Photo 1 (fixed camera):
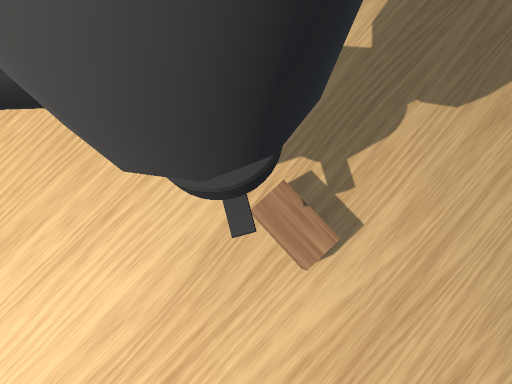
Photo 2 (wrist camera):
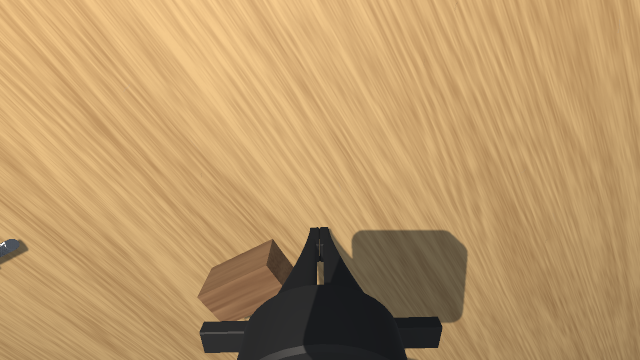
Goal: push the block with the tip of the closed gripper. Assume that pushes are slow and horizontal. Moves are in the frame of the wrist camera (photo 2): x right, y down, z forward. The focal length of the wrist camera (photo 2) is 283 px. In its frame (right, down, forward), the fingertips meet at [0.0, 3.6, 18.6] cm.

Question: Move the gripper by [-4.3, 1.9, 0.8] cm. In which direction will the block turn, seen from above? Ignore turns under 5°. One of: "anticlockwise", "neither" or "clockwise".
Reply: anticlockwise
